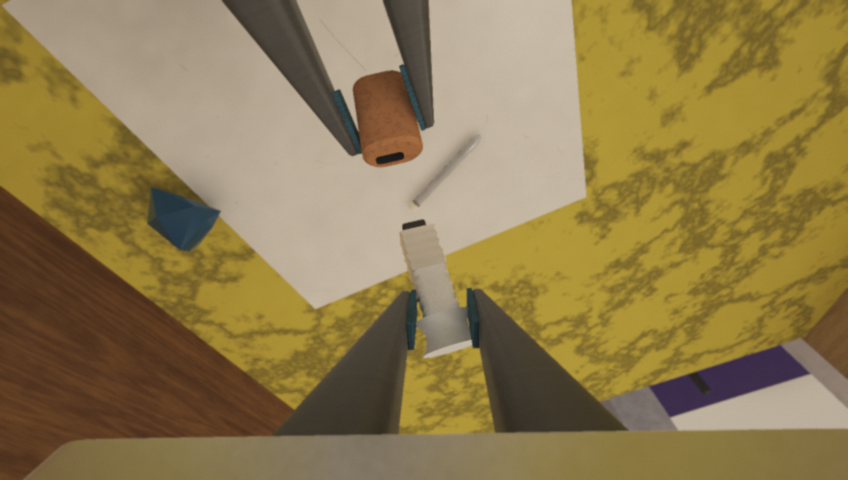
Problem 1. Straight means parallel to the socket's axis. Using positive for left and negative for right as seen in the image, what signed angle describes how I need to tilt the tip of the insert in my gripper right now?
-5.3°

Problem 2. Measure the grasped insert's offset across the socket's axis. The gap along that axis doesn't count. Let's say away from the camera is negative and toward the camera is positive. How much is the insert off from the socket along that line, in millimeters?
-20.2 mm

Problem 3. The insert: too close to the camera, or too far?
Too far

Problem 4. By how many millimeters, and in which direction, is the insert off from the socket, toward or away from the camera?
20.2 mm away from the camera

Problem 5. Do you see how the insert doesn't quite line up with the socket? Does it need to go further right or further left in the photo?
It needs to go further left.

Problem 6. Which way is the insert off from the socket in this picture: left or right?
right

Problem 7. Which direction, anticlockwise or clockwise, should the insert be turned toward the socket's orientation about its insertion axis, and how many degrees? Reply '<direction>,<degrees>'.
anticlockwise,9.4

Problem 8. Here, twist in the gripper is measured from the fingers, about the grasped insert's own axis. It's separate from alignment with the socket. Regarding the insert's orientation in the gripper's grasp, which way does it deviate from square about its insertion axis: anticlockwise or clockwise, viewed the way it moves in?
Clockwise

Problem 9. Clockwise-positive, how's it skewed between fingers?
+5.8°

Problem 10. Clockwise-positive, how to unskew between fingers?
-5.8°
